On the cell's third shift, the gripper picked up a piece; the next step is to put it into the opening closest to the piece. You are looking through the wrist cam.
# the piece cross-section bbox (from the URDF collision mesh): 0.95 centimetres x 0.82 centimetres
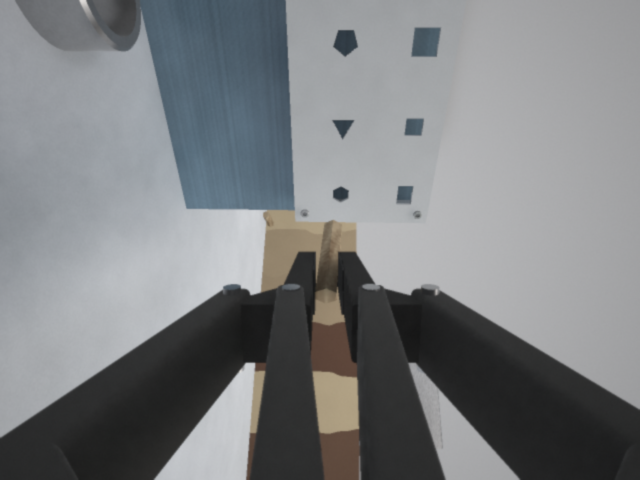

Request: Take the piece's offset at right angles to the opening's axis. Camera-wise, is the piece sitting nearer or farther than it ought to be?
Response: farther
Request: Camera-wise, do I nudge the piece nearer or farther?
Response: nearer
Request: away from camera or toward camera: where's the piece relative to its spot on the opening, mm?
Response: away from camera, 3.5 mm
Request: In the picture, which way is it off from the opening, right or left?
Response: left
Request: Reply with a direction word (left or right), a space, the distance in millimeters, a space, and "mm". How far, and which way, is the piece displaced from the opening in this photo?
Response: left 4.2 mm
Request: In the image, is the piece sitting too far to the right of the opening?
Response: No
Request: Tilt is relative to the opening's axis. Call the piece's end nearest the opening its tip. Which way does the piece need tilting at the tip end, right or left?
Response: Left
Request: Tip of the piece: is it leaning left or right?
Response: Right.
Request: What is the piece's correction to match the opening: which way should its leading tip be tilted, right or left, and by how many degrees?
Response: Left, 4.2 degrees
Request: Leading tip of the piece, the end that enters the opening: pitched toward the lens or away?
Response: Toward the lens
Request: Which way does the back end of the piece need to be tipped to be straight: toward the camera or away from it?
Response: The back end needs to be tipped toward the camera.
